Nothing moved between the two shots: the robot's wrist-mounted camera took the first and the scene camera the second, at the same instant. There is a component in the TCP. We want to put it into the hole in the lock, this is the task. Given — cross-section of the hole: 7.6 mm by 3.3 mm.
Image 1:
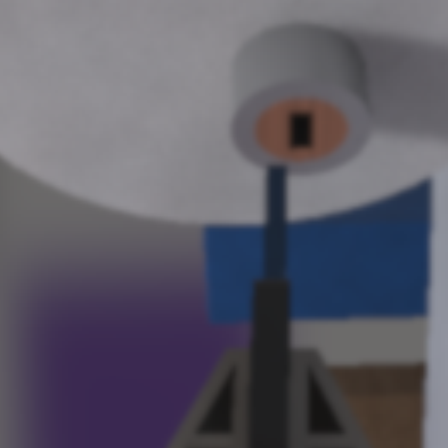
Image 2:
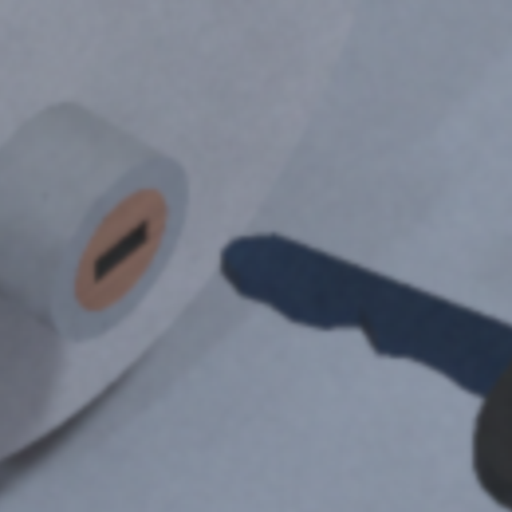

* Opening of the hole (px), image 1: (301, 130)
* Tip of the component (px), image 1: (277, 170)
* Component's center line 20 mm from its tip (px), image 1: (275, 281)
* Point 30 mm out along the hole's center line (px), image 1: (311, 313)
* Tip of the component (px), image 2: (226, 255)
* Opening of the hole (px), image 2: (121, 250)
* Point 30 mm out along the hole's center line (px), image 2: (382, 410)
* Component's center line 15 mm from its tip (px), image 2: (375, 314)
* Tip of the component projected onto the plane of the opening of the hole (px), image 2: (143, 205)
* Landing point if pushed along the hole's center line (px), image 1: (275, 115)
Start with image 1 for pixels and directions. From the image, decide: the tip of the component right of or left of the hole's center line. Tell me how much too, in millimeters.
3.4 mm left
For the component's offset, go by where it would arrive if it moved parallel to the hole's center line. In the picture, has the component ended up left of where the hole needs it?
Yes
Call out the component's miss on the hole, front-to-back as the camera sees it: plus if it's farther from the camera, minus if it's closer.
-3.2 mm
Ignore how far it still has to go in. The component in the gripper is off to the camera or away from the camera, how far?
To the camera, 3.2 mm.
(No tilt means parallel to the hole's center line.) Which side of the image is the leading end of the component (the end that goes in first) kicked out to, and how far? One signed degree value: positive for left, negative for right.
-2°
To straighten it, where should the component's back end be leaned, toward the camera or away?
It should be leaned away from the camera.
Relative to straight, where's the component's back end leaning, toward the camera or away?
It's leaning toward the camera.
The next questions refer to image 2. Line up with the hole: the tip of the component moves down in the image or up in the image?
Down
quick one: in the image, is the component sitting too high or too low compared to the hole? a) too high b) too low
a
